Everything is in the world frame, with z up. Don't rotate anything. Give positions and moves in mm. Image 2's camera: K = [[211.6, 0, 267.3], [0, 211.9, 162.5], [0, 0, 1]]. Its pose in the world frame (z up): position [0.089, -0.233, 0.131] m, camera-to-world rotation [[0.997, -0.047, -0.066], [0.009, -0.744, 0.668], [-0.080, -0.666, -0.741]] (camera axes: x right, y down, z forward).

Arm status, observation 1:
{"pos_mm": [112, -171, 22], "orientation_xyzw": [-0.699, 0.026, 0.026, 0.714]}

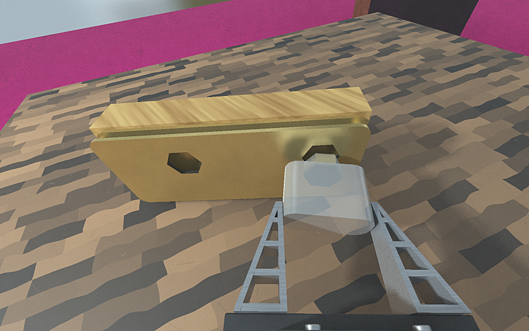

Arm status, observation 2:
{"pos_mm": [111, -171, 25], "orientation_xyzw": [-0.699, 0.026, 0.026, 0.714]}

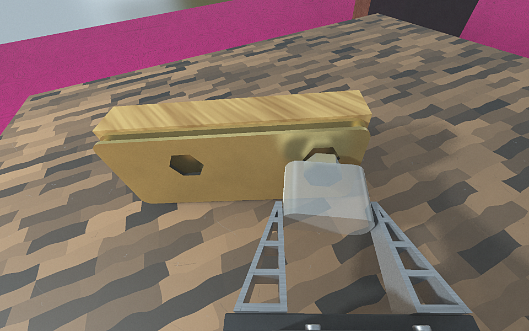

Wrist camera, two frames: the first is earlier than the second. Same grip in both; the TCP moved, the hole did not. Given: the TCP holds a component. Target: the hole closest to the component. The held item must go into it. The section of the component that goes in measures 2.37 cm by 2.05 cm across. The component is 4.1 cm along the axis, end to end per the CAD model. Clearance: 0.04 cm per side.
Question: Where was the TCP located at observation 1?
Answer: [112, -171, 22]
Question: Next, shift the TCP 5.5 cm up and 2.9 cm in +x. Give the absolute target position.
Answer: [140, -171, 80]
